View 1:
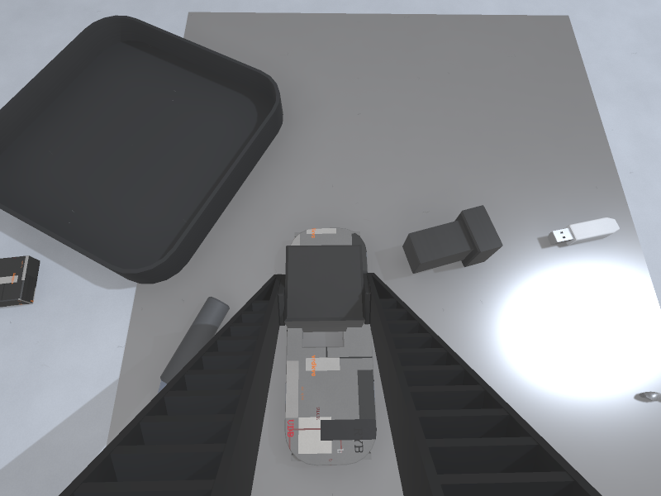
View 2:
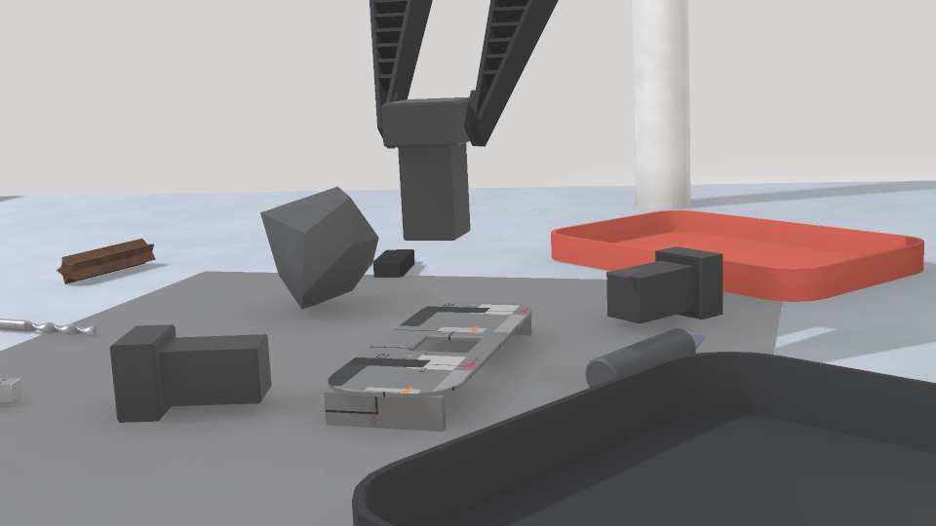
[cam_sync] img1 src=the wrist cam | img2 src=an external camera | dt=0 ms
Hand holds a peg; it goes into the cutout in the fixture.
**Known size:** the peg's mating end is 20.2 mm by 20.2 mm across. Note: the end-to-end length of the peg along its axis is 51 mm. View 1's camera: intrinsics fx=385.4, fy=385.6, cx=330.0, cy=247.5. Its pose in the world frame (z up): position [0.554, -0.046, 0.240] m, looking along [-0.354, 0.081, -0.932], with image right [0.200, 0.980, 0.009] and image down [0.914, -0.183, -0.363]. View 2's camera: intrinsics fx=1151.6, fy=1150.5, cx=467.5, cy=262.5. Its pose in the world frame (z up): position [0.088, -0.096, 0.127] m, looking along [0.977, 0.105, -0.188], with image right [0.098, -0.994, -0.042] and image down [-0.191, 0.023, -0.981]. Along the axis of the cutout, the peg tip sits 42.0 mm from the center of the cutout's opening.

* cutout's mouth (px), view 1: (322, 326)
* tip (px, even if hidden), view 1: (324, 310)
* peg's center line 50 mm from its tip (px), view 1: (324, 281)
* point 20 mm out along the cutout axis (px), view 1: (322, 319)
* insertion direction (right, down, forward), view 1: [-0.01, 0.36, 0.93]
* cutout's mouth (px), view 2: (445, 343)
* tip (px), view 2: (437, 236)
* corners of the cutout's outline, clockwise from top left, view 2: (407, 350), (426, 334), (482, 336), (466, 352)
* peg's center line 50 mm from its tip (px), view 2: (430, 103)
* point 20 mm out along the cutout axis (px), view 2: (443, 292)
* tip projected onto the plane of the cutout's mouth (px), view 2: (442, 343)
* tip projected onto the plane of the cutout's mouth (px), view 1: (324, 326)
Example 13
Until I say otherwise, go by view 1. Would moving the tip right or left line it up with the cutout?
left
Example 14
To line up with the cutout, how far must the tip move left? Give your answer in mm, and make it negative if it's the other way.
1.2
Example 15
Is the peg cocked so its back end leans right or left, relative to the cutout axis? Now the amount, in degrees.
0°
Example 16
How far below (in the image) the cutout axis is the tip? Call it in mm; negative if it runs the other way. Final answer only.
-0.1
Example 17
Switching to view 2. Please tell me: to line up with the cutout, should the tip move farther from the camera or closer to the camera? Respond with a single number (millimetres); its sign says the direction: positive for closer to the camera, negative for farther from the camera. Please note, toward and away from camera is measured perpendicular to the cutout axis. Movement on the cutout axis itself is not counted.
0.3
